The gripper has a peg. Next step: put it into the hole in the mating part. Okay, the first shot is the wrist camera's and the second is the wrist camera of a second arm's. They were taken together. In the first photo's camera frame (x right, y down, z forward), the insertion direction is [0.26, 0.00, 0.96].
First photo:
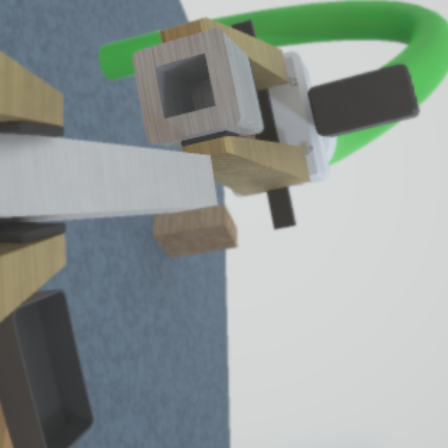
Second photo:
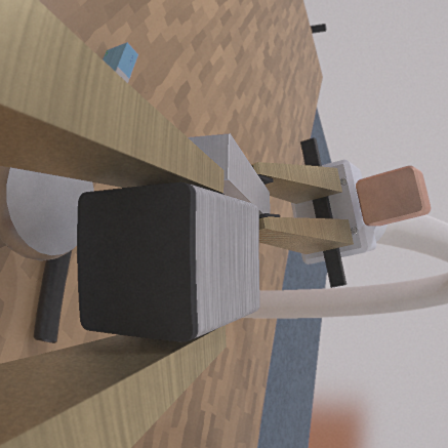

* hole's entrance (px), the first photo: [184, 86]
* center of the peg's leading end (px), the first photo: [192, 184]
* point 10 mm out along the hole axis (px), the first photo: [171, 80]
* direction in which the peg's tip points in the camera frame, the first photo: [0.44, 0.03, 0.90]
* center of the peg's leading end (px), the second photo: [205, 157]
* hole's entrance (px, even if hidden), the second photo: [210, 258]
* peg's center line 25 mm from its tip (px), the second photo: [227, 179]
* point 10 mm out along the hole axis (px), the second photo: [225, 257]
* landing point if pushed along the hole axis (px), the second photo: [203, 156]
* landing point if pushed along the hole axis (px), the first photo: [194, 184]

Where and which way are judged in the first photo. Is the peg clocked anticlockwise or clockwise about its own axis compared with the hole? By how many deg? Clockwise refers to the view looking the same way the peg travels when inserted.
2 degrees clockwise

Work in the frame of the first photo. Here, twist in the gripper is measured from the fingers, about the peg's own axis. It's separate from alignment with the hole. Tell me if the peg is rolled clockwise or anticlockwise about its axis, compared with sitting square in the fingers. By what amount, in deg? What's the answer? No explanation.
10 degrees anticlockwise

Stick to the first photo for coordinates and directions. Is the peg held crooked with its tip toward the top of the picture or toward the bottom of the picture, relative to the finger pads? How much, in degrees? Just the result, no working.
2 degrees down

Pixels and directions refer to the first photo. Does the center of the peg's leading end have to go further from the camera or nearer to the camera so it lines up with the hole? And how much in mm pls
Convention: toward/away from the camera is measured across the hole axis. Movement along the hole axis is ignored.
8.9 mm further

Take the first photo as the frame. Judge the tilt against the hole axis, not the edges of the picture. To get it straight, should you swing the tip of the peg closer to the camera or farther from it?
farther

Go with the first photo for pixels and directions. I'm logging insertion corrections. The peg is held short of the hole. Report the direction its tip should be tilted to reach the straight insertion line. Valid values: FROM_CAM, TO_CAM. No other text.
FROM_CAM

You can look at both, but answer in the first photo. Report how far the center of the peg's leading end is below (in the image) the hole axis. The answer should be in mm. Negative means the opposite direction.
25.8
